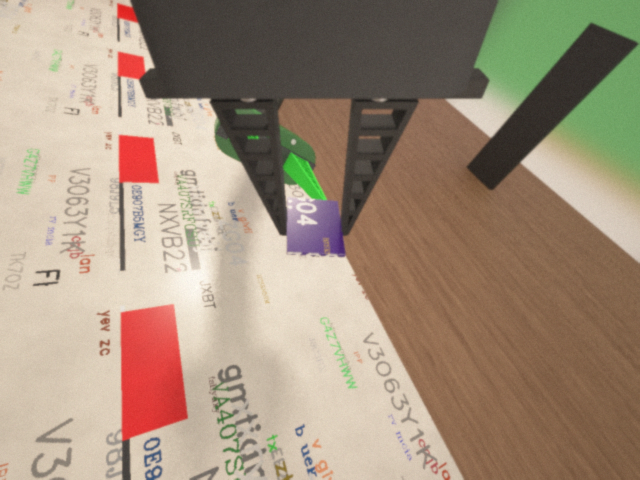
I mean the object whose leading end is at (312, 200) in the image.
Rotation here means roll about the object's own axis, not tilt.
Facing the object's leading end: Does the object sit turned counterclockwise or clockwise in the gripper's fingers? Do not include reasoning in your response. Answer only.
counterclockwise
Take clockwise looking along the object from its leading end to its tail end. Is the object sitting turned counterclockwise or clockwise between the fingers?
counterclockwise
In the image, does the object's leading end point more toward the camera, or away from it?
away
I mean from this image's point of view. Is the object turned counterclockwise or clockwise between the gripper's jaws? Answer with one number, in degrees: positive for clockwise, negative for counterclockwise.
9
